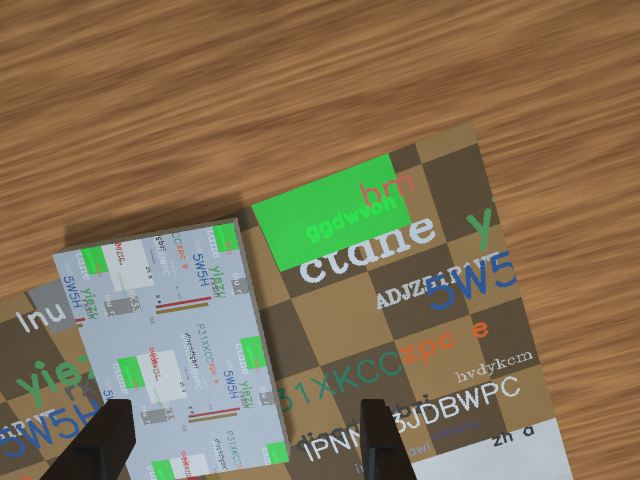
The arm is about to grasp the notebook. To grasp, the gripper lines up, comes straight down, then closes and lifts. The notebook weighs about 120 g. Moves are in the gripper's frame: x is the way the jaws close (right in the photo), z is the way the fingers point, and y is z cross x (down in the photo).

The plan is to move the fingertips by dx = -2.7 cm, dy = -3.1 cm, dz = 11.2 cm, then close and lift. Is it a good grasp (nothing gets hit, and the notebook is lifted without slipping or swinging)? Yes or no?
No

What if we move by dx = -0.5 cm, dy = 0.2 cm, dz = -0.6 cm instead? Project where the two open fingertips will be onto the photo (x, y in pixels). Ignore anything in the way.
(108, 443) and (342, 442)

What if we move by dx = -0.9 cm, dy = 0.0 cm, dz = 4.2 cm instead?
(152, 346) and (325, 346)

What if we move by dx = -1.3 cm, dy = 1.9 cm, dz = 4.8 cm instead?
(151, 382) and (314, 382)

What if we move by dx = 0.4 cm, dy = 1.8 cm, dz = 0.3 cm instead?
(159, 467) and (372, 467)
